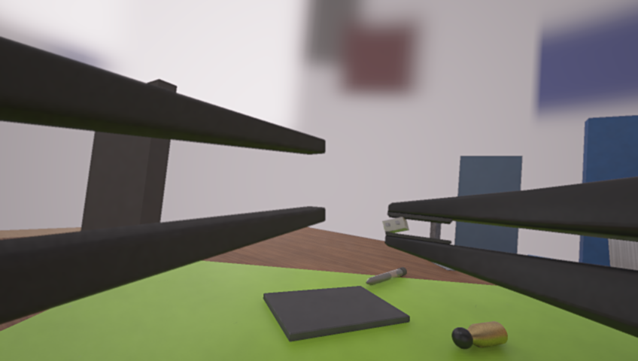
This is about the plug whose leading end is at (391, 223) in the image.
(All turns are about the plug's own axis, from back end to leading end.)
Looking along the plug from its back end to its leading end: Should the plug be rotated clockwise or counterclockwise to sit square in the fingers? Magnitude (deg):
18° counterclockwise

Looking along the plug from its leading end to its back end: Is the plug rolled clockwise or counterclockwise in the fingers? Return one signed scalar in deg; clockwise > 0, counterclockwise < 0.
-18

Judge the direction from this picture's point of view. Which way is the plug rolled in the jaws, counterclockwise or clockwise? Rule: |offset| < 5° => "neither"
counterclockwise
